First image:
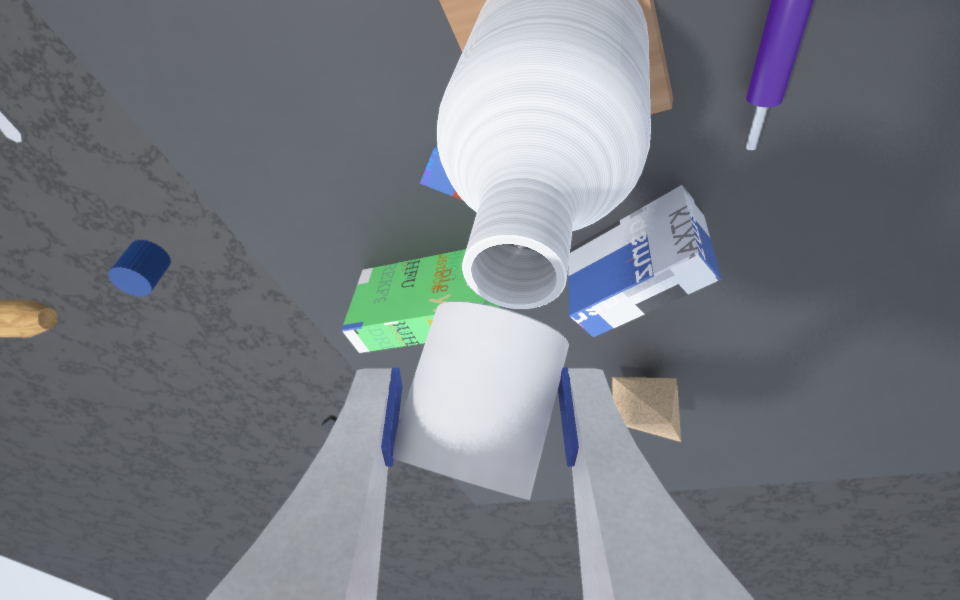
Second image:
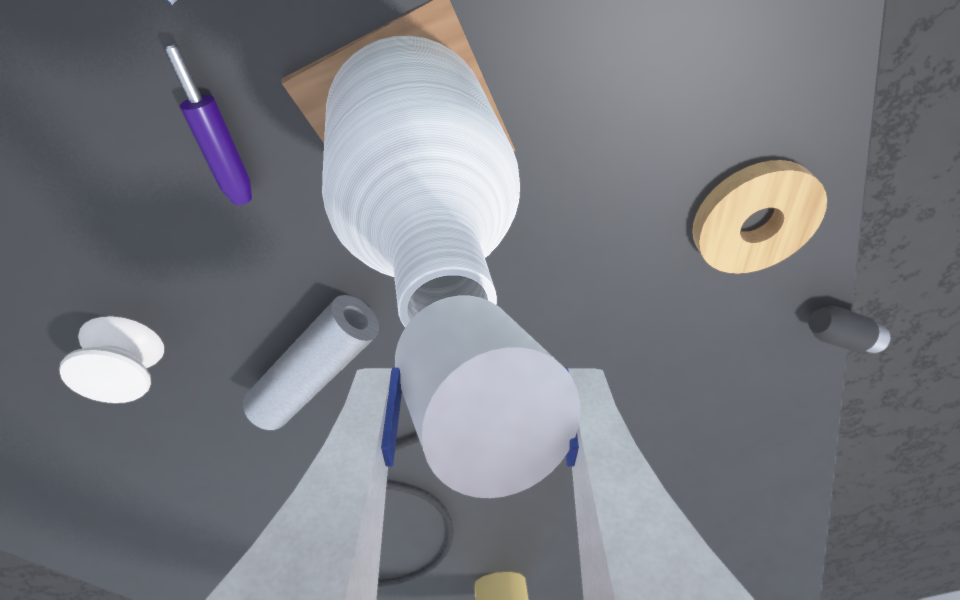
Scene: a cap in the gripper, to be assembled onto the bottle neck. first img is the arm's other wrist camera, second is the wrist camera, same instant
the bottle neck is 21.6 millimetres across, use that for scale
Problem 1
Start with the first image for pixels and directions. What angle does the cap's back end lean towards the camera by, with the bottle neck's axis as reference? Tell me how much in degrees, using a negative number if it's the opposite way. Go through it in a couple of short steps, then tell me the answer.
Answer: If it were straight, the cap would be seen about 52° from end-on
It's seen about 76° from end-on
Its back end leans 76 - 52 = 24° further from the camera, so its leading end points nearer to the camera
Final answer: -24
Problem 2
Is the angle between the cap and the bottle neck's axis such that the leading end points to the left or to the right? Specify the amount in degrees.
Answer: 5 degrees right
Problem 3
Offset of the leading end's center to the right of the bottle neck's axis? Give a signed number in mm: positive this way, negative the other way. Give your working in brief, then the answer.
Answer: Leading end at (502, 327), bottle neck at (513, 275)
Gap along the axis ≈ 14.1 mm
Pushed straight on, it lands at (513, 273)
Its miss has a component of 0.7 px to the left
Scale that way ≈ 4.9 px/mm
Offset = 0.7 / 4.9 = 0.1 mm
Final answer: -0.1
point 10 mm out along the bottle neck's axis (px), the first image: (505, 312)
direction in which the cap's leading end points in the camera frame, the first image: [0.28, -0.92, 0.28]
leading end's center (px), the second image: (458, 356)
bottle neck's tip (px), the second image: (448, 307)
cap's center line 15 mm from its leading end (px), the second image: (480, 389)
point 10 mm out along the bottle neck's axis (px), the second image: (455, 339)
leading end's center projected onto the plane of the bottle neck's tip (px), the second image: (448, 309)
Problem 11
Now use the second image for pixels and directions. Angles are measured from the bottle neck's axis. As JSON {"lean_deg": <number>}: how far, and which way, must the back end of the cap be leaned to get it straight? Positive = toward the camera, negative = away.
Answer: {"lean_deg": -22}
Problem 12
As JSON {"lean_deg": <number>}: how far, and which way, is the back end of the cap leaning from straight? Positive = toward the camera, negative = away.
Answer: {"lean_deg": 22}
